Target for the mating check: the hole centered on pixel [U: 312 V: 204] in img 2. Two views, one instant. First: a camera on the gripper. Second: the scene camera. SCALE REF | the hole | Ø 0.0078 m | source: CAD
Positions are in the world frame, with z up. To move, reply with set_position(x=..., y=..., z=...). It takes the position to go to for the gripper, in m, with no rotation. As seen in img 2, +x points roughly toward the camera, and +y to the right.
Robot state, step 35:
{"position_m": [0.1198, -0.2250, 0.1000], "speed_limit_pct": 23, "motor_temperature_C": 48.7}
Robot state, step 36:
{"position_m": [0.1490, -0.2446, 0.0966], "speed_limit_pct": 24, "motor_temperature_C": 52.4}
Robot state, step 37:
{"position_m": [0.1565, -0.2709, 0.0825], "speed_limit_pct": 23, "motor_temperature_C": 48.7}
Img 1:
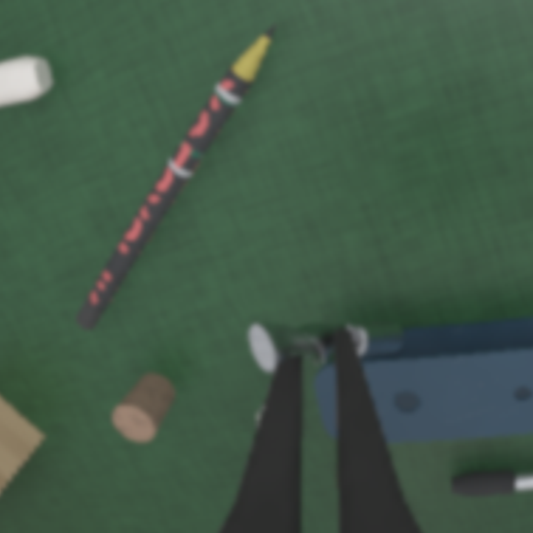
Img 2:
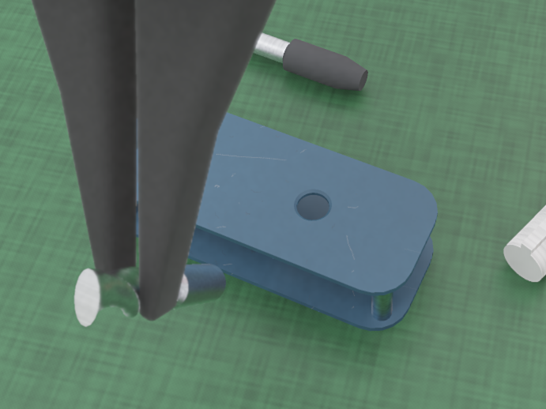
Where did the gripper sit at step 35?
[0.1198, -0.2250, 0.1000]

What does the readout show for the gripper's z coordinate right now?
0.0825

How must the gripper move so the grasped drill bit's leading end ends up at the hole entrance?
set_position(x=0.1218, y=-0.2501, z=0.0566)

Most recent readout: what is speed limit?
23%

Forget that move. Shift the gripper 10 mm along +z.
set_position(x=0.1565, y=-0.2709, z=0.0925)
